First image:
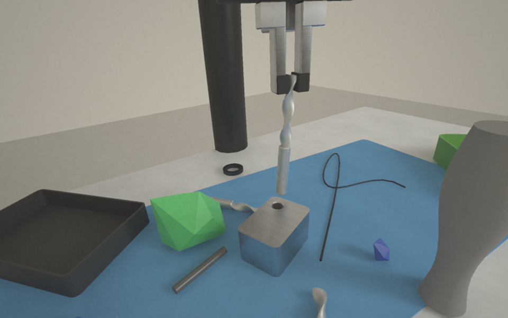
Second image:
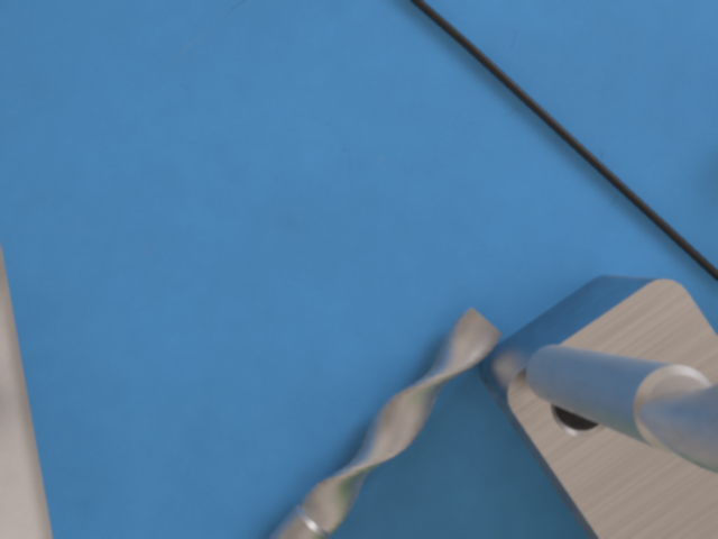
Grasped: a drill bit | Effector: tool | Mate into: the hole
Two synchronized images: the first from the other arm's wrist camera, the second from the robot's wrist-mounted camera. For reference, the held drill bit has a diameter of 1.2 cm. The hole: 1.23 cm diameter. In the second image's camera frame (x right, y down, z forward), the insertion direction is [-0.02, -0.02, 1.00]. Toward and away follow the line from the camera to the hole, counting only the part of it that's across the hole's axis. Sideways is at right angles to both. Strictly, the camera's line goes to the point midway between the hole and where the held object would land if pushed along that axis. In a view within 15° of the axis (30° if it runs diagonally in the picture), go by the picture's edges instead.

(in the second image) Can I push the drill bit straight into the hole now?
Not yet. Swing the drill bit's tail end 4° toward the bottom of the picture, pivoting on its leading end. Move the drill bit 2.2 mm toward the bottom of the picture and 12.1 mm away from the viewer. Then guide it straight in.
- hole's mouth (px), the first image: (277, 205)
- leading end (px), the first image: (280, 192)
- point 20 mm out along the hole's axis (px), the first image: (277, 189)
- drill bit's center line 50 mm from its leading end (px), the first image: (284, 150)
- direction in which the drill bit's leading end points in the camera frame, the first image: [-0.03, 0.90, 0.44]
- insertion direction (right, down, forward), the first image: [0.05, 0.90, 0.43]
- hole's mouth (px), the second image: (583, 404)
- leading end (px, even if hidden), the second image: (552, 373)
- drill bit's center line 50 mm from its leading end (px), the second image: (662, 405)
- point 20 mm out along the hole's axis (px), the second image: (616, 425)
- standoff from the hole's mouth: 8.5 mm
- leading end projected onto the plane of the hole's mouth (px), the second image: (542, 366)
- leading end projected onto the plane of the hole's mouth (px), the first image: (280, 199)
